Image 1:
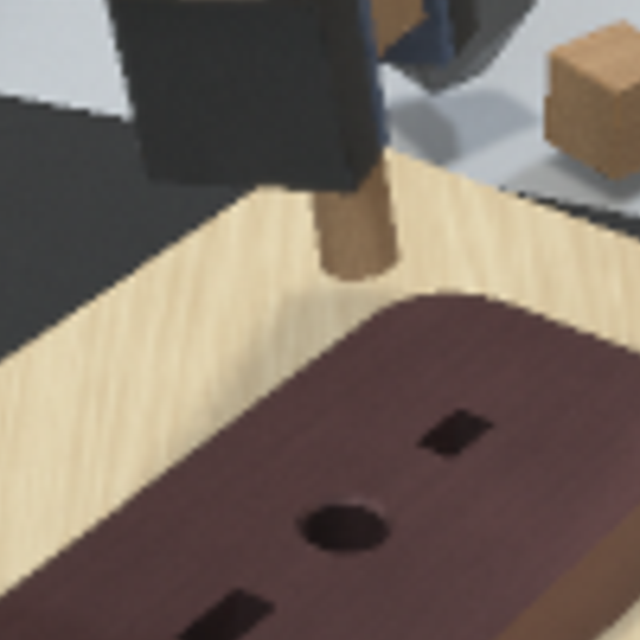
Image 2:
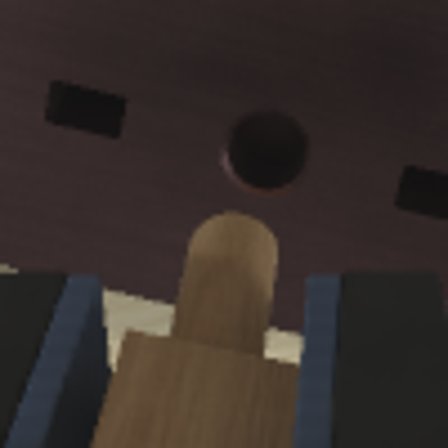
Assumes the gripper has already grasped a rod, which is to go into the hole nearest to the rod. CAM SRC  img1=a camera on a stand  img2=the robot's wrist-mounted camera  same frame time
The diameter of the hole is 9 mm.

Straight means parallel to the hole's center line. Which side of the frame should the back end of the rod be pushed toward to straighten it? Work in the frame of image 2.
Left
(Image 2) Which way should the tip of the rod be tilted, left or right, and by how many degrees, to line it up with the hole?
Right, 3 degrees
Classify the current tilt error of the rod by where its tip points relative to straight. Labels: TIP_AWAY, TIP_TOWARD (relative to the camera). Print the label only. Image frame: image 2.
TIP_TOWARD
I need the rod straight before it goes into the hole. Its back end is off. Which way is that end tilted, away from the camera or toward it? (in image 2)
Away from the camera.
